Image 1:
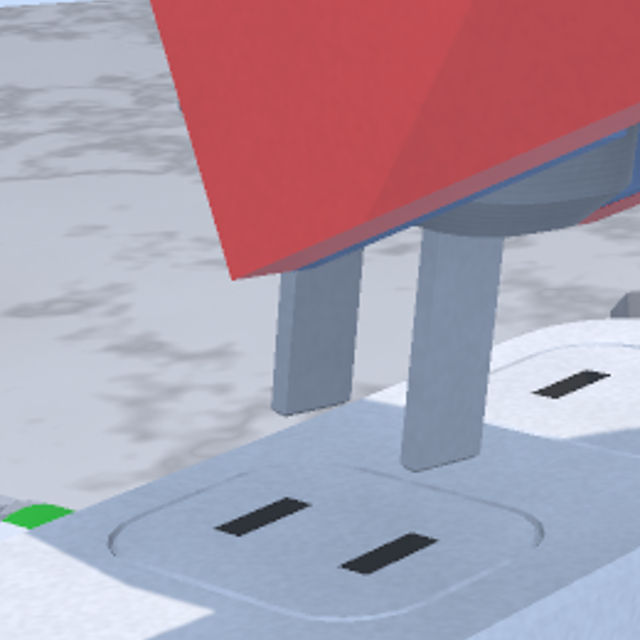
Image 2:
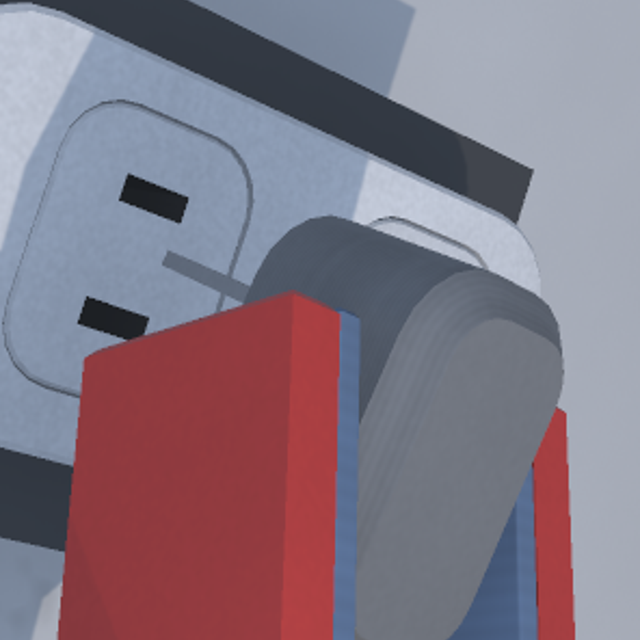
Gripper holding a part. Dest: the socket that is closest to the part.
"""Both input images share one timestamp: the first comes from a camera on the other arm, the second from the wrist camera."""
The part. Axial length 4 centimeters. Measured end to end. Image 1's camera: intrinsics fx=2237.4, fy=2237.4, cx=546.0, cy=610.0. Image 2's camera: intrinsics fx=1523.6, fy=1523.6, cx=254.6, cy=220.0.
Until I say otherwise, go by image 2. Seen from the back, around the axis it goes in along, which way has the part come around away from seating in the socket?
Clockwise

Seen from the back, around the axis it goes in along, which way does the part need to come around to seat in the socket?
Counterclockwise

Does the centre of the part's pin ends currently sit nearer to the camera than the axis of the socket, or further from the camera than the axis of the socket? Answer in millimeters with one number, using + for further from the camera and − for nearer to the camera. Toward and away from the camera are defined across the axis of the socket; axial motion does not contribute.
0

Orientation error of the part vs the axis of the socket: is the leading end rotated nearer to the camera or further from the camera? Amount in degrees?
6 degrees nearer

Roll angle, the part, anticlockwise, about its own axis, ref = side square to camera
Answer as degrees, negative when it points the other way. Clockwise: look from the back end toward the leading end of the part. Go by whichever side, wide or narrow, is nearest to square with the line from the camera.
5

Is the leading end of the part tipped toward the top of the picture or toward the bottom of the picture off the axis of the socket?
up
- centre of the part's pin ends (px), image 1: [373, 435]
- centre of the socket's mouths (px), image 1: [324, 534]
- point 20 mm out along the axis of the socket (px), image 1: [301, 264]
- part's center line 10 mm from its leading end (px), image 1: [386, 296]
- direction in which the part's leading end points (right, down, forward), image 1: [-0.12, 0.91, 0.39]
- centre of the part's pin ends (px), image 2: [159, 328]
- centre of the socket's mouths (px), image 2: [134, 259]
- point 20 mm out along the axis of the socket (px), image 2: [246, 286]
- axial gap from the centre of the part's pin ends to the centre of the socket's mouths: 9 mm
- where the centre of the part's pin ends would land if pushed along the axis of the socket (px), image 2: [114, 315]
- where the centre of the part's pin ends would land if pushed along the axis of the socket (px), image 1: [382, 552]

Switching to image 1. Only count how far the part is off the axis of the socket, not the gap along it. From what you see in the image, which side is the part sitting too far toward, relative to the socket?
The right

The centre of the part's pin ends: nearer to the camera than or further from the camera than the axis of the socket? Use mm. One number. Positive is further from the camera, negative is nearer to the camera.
-4

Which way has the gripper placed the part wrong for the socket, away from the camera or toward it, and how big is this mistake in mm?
Toward the camera, 4 mm.
